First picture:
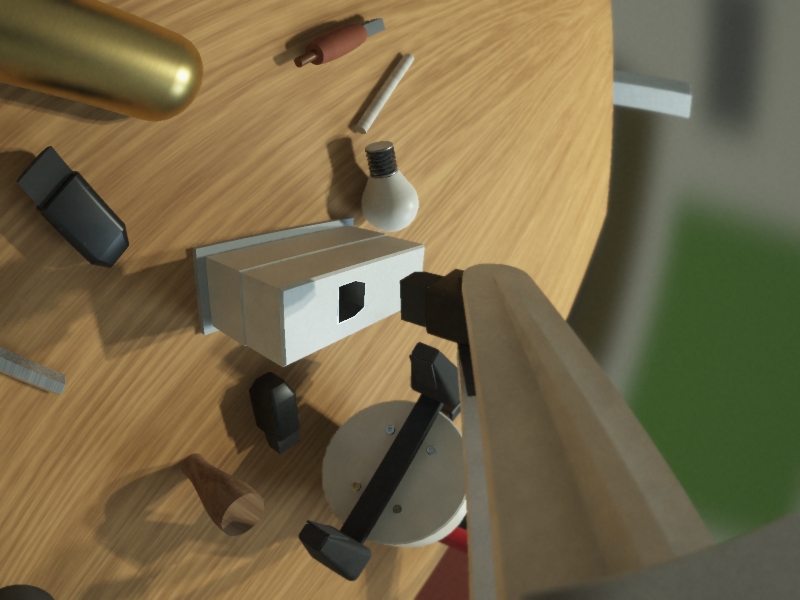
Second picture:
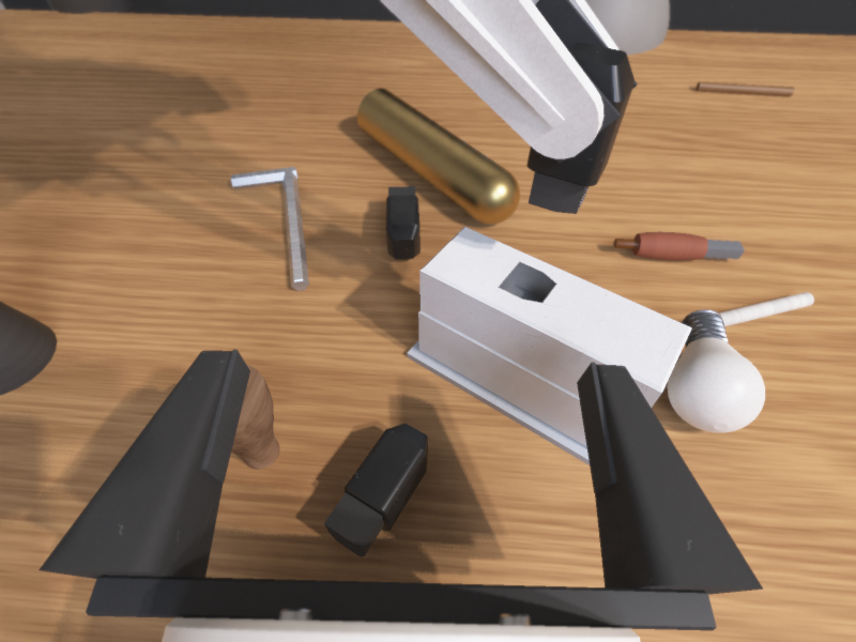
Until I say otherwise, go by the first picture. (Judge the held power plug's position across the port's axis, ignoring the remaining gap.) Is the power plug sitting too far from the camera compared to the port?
No
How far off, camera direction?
5 mm too close to the camera.
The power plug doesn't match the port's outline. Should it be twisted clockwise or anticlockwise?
clockwise
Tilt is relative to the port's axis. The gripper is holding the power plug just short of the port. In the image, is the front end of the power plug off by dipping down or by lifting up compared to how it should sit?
down
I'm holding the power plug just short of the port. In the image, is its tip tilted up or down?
Down
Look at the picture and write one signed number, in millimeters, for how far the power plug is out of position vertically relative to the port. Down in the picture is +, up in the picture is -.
-9 mm
